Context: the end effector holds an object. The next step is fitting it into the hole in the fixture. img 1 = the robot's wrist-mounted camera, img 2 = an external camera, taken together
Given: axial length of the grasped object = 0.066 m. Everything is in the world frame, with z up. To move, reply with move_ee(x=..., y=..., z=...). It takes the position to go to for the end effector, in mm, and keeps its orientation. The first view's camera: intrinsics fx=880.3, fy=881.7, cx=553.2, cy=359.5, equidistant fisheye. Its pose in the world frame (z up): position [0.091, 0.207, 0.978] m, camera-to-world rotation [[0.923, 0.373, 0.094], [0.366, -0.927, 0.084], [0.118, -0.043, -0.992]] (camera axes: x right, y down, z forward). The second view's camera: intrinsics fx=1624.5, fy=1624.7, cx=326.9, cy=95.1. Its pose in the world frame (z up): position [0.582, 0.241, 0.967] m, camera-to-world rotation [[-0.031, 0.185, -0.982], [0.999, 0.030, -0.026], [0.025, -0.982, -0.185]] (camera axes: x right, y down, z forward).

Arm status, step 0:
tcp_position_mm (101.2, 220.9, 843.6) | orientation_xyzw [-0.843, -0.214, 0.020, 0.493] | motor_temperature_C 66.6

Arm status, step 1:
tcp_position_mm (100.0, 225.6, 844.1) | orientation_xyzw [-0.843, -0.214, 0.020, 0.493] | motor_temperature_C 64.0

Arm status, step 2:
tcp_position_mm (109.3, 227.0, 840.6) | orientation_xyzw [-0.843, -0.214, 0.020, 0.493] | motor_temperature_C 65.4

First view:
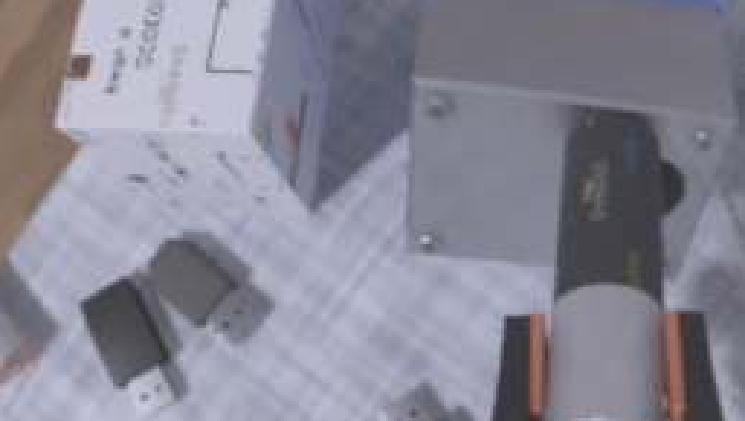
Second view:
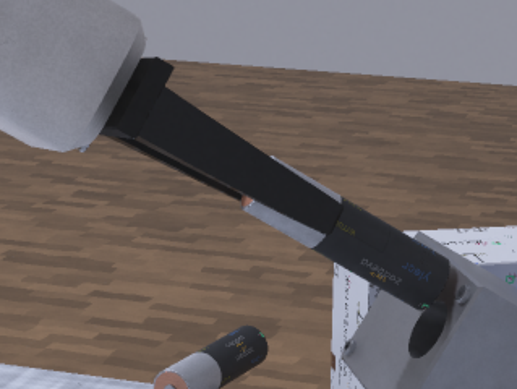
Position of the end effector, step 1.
(100.0, 225.6, 844.1)
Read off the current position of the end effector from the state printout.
(109.3, 227.0, 840.6)
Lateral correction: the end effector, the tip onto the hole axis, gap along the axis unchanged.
move_ee(x=118.7, y=223.3, z=830.5)
